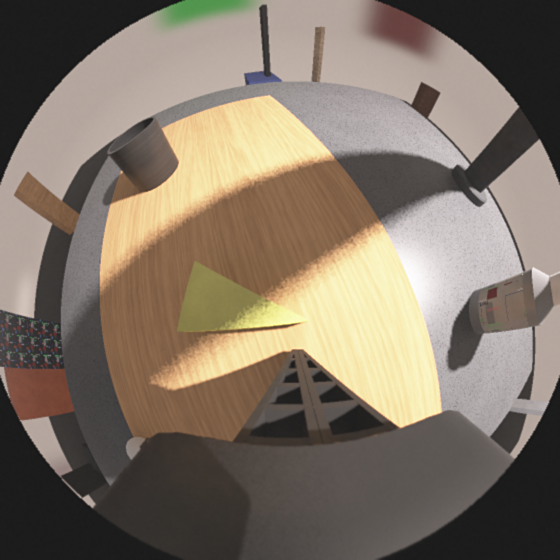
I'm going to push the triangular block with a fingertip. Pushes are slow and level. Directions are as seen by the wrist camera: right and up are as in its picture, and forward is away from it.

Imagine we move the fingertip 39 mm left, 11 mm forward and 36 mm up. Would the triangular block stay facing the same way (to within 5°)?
No.
